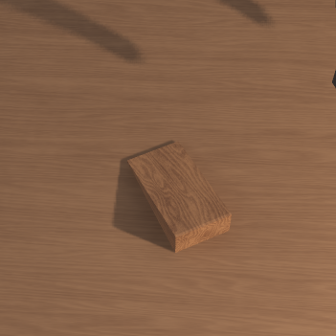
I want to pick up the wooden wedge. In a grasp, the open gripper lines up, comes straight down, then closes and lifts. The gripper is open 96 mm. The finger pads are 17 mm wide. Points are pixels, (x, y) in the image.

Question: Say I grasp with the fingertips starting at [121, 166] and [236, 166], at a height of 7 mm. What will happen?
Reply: It slips out of the fingers as they lift.
